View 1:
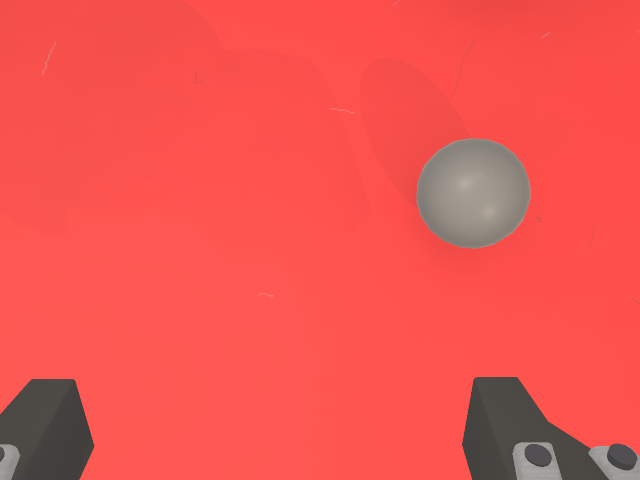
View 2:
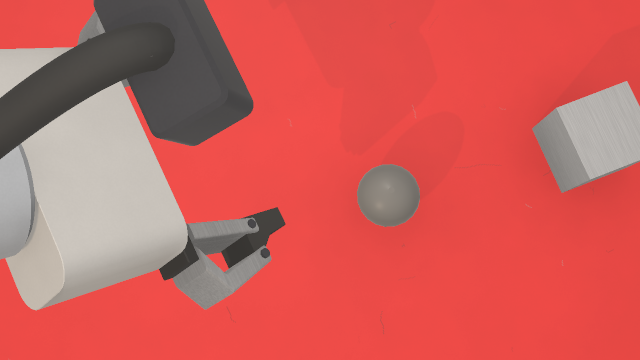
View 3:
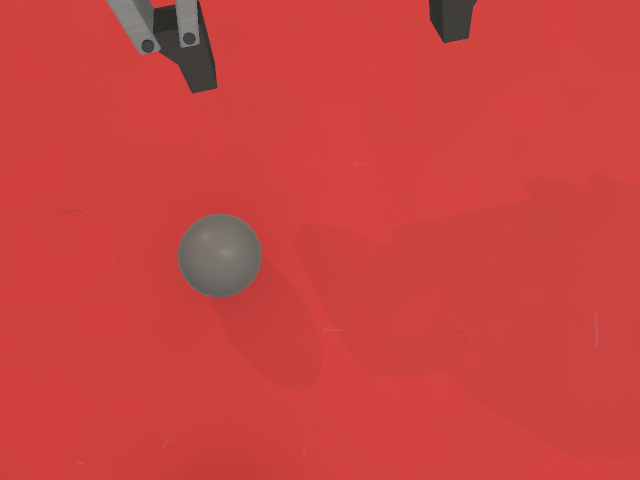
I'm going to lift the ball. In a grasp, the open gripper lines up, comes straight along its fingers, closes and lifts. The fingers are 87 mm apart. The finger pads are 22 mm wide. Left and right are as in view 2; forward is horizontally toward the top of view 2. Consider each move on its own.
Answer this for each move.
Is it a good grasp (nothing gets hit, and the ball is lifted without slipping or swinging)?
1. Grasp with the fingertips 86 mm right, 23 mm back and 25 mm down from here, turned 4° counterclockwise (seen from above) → Yes
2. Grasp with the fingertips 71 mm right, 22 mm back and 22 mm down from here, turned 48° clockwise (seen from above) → No
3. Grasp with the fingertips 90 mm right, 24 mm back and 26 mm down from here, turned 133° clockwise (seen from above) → Yes
